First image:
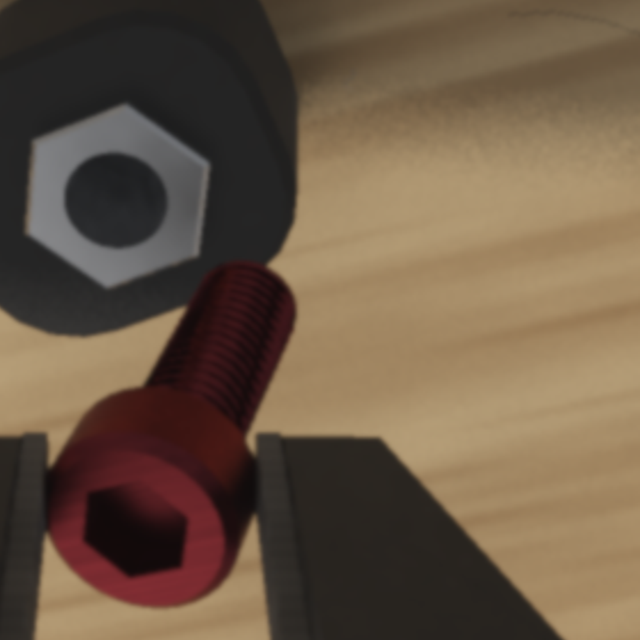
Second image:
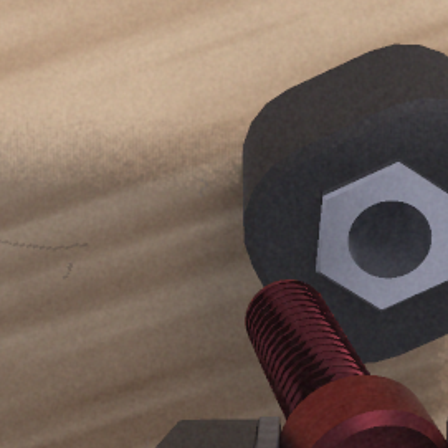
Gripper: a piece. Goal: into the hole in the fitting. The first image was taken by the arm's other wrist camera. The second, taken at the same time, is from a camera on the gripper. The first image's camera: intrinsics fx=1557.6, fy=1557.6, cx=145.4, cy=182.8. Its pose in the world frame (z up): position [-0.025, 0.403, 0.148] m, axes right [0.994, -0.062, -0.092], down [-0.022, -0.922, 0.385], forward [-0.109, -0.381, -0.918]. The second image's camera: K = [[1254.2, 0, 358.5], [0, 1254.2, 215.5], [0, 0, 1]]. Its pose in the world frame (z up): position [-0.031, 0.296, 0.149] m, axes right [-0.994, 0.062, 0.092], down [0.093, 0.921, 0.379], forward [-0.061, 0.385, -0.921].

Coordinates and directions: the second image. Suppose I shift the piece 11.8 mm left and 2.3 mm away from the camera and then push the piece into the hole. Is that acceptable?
No. That move goes the wrong way. Tilt the piece's back end 11.1° left, pivoting on its tip. Move the piece 11.8 mm right and 2.3 mm away from the camera. Then slide it straight in.
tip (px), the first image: (247, 305)
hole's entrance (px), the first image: (115, 201)
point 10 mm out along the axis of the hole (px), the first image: (101, 250)
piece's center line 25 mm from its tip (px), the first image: (156, 487)
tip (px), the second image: (284, 315)
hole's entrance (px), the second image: (390, 239)
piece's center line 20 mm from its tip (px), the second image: (342, 423)
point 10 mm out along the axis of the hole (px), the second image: (401, 279)
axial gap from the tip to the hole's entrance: 17.8 mm
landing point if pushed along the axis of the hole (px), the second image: (278, 240)
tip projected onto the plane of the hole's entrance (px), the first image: (254, 210)
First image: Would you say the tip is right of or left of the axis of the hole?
right
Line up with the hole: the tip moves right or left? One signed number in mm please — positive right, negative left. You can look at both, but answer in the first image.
-12.0
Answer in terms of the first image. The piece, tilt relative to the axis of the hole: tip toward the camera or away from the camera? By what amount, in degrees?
toward, 2.1°
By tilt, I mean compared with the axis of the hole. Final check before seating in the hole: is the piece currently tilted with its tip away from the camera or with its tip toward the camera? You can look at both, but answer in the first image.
It is tilted with its tip 2.1° toward the camera.
